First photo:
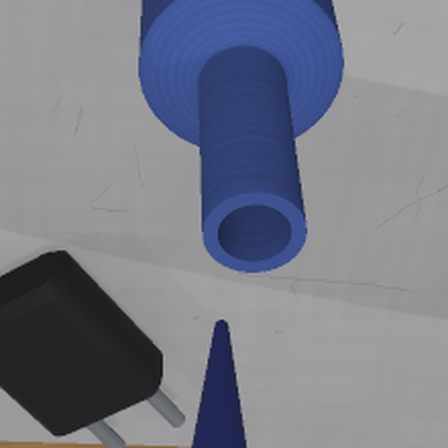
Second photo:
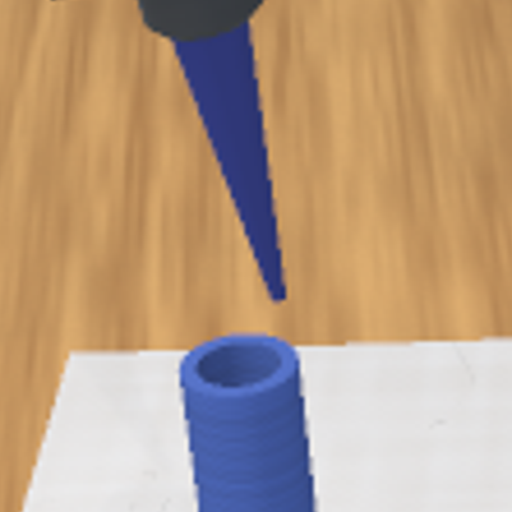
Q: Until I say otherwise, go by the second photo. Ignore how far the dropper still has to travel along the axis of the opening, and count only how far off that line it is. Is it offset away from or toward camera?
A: Toward
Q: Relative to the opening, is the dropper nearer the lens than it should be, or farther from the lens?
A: Nearer
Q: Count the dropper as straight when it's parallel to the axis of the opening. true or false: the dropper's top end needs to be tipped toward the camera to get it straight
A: false
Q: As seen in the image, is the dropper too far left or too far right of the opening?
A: Too far right
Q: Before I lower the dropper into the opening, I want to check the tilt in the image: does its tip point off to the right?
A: Yes
